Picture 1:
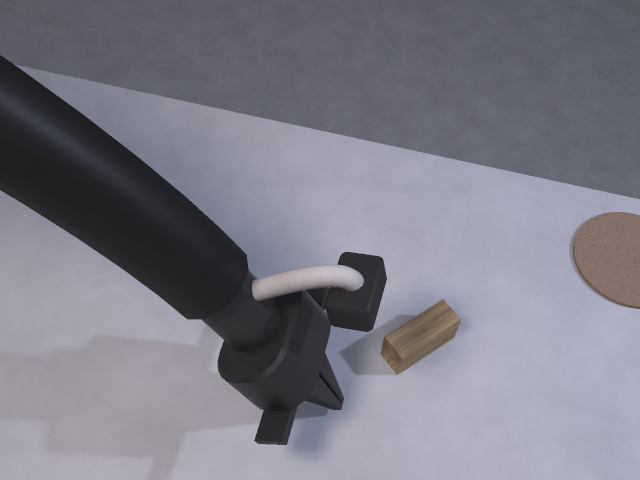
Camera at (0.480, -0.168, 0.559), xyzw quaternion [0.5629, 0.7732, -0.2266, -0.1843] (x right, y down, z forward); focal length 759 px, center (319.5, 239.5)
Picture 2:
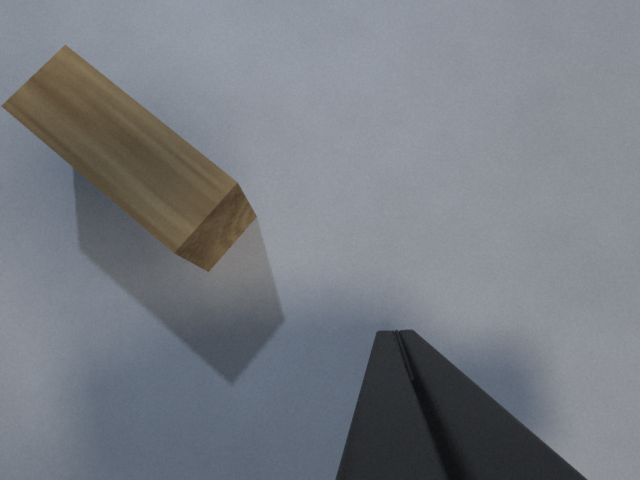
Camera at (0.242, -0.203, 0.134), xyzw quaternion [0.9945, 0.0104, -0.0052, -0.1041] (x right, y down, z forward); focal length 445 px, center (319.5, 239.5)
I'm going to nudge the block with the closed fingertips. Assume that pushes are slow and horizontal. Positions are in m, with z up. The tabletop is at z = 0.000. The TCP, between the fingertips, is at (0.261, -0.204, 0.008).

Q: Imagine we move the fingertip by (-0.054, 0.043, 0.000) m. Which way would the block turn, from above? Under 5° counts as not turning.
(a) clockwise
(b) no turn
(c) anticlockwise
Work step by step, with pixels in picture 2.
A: The push goes from (394, 340) to (209, 187).
In picture 2, it goes mostly left.
The center of mass is at (142, 167). Projected to the push's height, it's at (153, 176).
The push's line passes above the center of mass.
Pushing left, above the center of mass, turns it counterclockwise.
Answer: c

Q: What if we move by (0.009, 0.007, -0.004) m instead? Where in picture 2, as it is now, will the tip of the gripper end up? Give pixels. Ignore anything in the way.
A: (423, 316)
